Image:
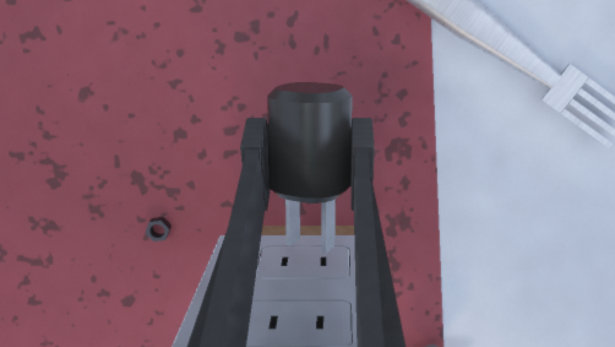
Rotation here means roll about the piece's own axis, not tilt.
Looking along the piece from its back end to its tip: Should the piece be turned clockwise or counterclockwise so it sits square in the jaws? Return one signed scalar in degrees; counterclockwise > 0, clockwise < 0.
26

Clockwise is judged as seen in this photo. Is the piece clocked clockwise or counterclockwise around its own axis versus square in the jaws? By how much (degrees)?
Clockwise, 26 degrees

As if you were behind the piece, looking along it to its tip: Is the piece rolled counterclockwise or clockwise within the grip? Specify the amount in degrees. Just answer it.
Clockwise, 26 degrees

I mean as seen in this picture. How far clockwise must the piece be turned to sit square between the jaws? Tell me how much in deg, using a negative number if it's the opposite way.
-26
